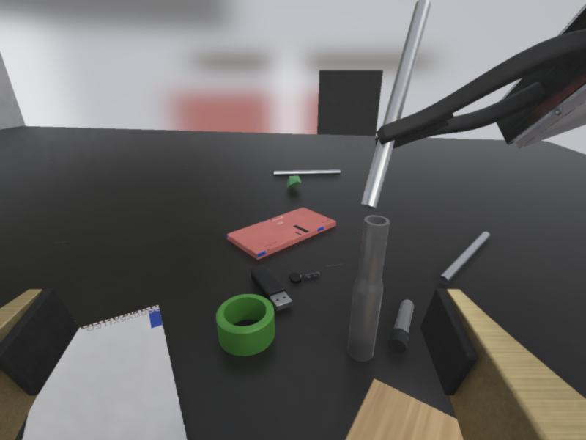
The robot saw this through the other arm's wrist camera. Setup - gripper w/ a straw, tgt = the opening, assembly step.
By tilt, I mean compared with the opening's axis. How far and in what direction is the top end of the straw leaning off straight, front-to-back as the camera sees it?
33° away from the camera
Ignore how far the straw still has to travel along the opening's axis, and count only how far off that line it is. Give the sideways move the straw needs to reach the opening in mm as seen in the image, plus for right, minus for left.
+4.5 mm
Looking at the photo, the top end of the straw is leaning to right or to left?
right
